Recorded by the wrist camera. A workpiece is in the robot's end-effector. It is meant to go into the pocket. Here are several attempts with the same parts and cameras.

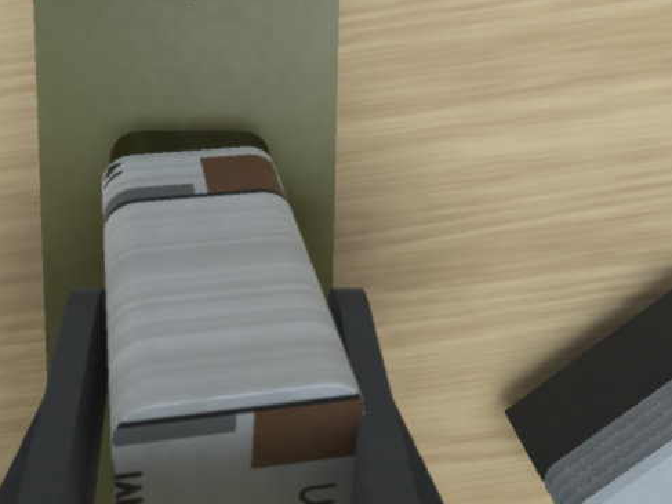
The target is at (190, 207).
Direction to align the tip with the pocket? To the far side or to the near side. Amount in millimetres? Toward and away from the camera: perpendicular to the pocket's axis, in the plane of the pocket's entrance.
Far side, 2.1 mm

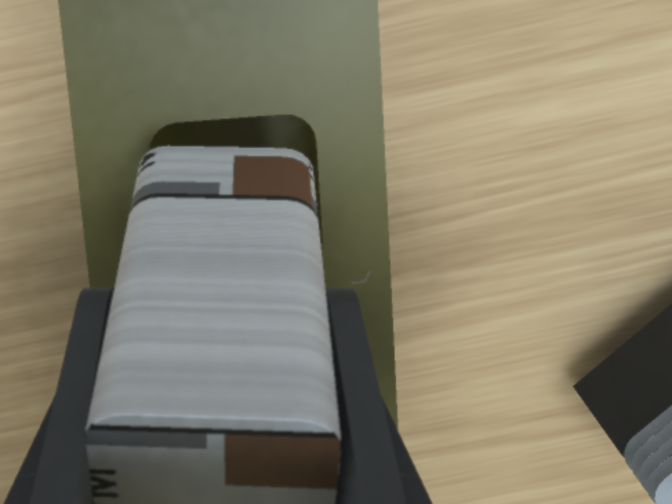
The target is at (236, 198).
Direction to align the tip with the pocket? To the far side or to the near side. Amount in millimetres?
Near side, 0.5 mm

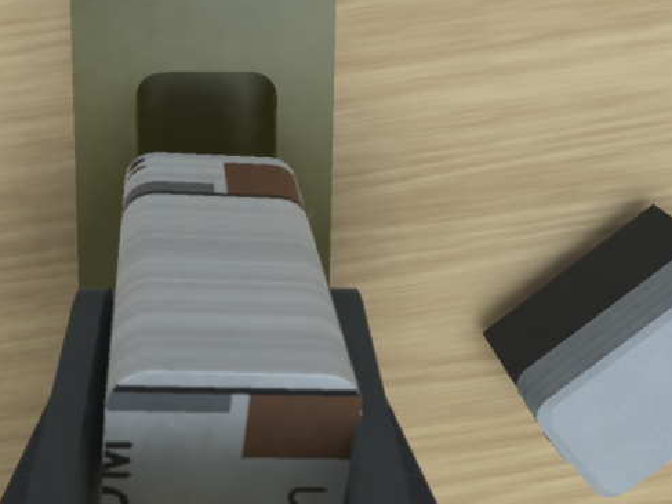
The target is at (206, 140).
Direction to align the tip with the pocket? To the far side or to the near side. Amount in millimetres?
Near side, 5.6 mm

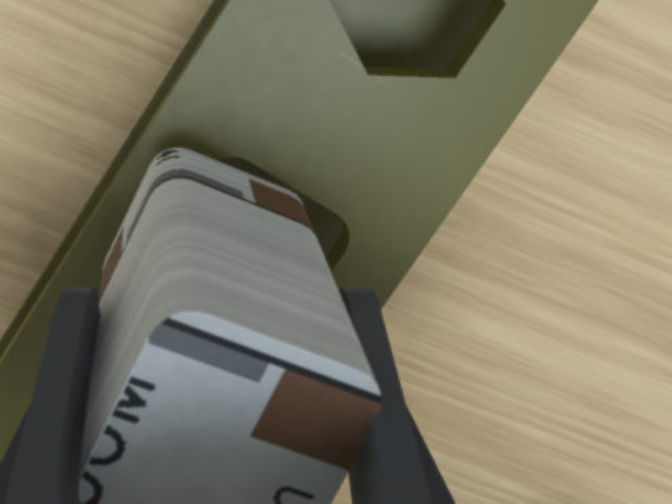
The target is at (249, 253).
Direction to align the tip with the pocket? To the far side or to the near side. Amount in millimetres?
Far side, 5.9 mm

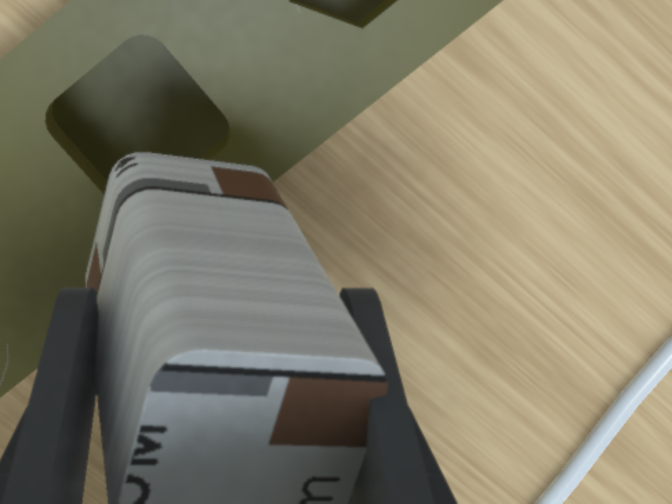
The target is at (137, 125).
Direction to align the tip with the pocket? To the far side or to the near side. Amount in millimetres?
Near side, 9.7 mm

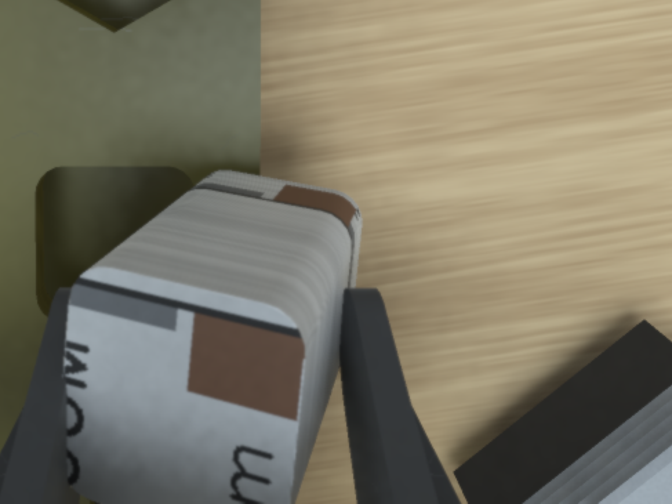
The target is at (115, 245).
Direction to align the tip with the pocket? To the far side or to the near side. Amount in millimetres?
Far side, 3.3 mm

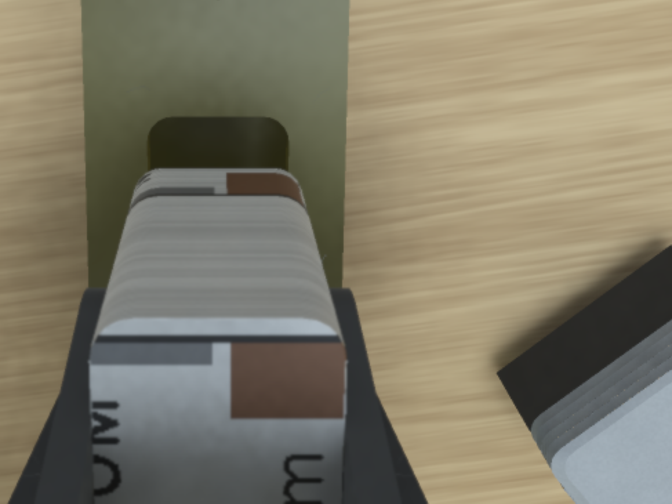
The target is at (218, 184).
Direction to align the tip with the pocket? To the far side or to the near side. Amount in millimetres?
0.0 mm
